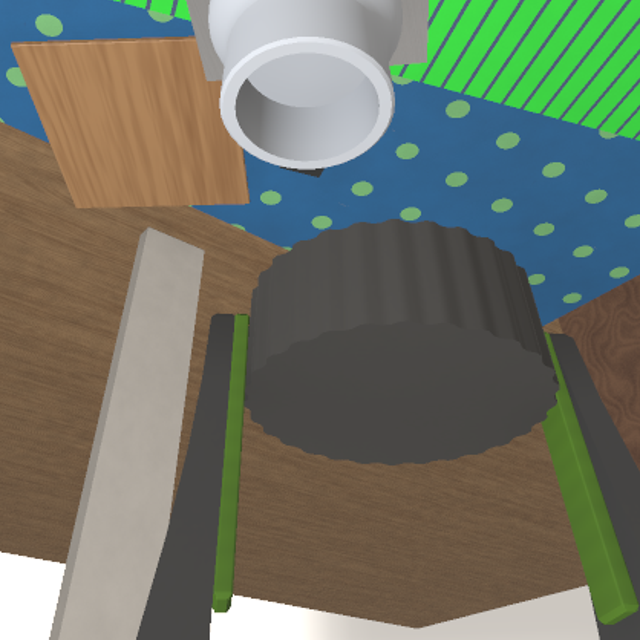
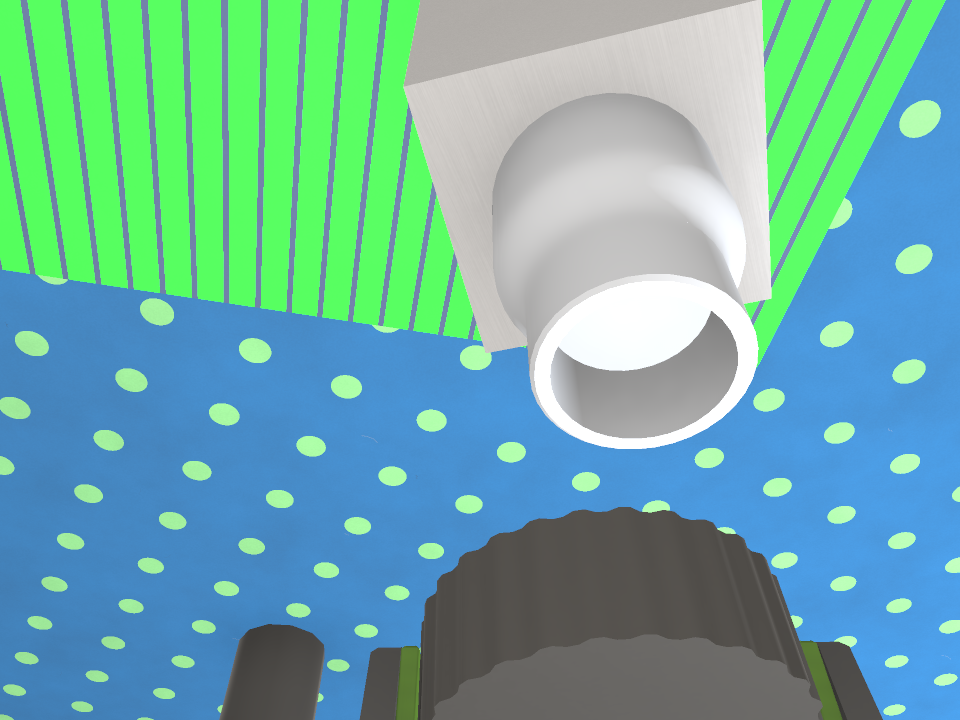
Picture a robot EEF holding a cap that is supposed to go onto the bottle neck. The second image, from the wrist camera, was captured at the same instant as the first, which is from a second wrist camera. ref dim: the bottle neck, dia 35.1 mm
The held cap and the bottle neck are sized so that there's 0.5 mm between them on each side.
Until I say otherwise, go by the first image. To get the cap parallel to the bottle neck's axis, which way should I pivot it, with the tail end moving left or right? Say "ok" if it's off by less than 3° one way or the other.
ok
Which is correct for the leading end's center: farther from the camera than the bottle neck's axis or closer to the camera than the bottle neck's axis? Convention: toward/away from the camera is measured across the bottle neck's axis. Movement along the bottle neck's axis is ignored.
farther
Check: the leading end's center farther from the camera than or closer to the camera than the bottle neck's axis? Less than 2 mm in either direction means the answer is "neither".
neither
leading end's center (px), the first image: (388, 307)
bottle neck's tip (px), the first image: (307, 111)
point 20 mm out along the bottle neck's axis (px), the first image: (308, 186)
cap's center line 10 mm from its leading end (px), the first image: (395, 372)
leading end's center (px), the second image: (599, 625)
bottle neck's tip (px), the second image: (643, 371)
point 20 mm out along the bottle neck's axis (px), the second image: (665, 466)
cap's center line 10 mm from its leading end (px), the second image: (612, 708)
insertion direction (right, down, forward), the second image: [0.00, -0.63, 0.78]
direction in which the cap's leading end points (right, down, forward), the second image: [-0.02, -0.63, 0.78]
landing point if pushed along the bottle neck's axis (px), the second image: (568, 378)
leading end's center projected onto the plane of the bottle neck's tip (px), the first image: (364, 111)
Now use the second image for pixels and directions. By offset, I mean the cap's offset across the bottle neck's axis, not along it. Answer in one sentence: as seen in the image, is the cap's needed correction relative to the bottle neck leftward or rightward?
Its needed correction is rightward.
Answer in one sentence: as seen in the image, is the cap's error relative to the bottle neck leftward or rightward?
Its error is leftward.
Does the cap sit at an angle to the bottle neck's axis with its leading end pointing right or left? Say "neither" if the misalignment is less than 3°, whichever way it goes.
neither
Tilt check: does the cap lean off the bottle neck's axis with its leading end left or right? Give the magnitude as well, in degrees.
left, 1°
